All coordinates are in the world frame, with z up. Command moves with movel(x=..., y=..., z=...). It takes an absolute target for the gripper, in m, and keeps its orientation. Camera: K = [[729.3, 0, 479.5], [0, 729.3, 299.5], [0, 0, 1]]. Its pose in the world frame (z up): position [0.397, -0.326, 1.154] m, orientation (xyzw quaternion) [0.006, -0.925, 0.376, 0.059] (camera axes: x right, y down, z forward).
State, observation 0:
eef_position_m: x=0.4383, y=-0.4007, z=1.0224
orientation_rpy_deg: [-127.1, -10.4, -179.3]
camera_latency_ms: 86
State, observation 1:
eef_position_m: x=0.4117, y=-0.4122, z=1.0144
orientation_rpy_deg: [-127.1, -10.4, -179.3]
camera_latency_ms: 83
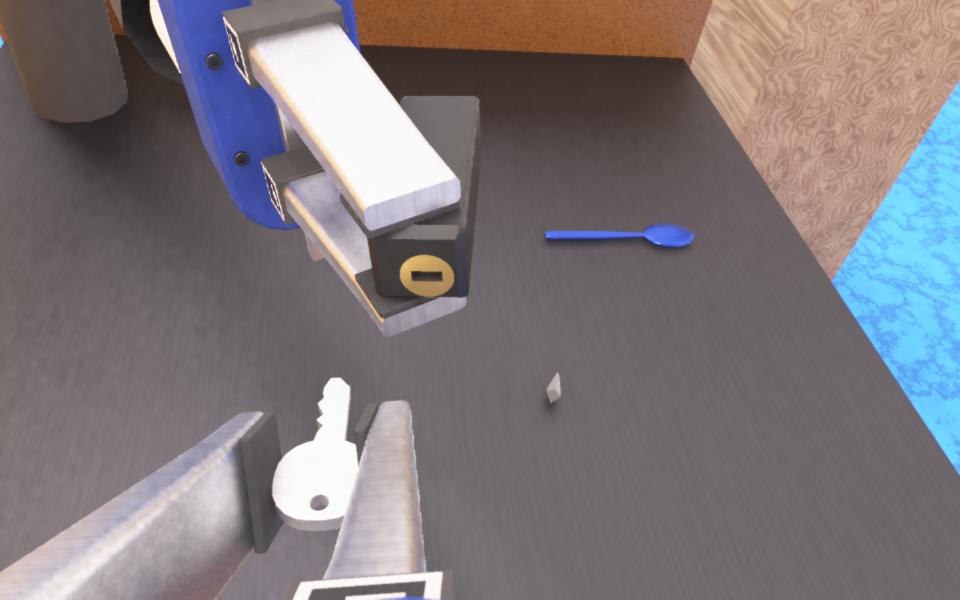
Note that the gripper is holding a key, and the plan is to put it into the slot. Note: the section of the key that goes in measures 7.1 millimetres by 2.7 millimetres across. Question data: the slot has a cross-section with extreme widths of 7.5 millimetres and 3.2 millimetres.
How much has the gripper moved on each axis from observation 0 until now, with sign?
x=-0.0266, y=-0.0115, z=-0.0080

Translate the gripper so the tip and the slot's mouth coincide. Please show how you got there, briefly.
Now at x=0.4117, y=-0.4122, z=1.0144
Move by x=-0.0201, y=-0.0179, z=0.0195
x: 0.4117 - 0.0201 = 0.3916
y: -0.4122 - 0.0179 = -0.4301
z: 1.0144 + 0.0195 = 1.0339
=> movel(x=0.3916, y=-0.4301, z=1.0339)

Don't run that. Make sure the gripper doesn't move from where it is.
movel(x=0.4117, y=-0.4122, z=1.0144)
